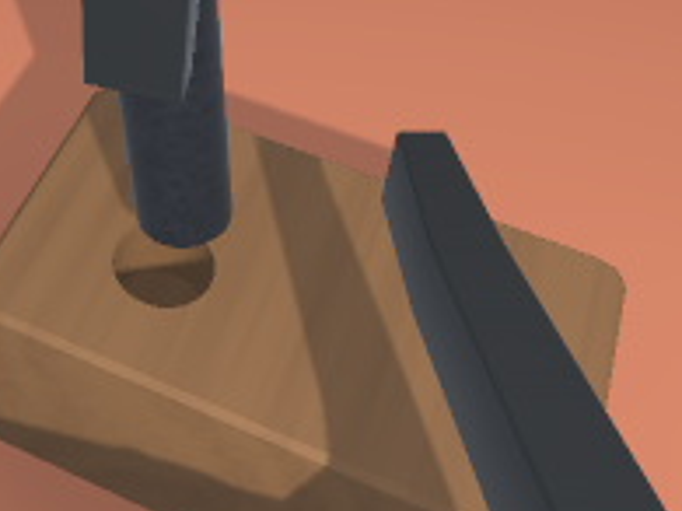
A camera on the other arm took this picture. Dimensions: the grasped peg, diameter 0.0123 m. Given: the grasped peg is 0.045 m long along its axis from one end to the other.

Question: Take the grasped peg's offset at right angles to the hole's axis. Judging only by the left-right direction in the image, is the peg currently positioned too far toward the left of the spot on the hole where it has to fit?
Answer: No
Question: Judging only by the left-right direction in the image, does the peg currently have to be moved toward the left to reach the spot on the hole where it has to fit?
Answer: Yes
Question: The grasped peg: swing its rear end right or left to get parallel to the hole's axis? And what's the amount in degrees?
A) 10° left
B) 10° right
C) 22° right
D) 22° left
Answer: B
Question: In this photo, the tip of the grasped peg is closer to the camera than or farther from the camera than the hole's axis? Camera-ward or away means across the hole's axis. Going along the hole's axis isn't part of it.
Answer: Farther
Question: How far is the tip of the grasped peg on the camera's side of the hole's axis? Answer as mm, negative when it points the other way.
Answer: -3.2
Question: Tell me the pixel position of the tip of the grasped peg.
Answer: (184, 210)
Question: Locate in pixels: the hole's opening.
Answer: (163, 263)
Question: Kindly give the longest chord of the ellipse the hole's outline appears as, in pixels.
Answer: 103
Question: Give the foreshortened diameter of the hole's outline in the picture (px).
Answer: 84
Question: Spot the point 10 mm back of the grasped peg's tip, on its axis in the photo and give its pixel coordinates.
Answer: (178, 155)
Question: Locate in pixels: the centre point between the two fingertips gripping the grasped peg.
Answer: (156, 22)
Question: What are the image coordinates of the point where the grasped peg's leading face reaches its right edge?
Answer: (232, 212)
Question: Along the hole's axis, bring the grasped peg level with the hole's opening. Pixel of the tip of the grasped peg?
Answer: (179, 245)
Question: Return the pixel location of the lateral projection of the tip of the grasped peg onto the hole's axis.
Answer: (168, 228)
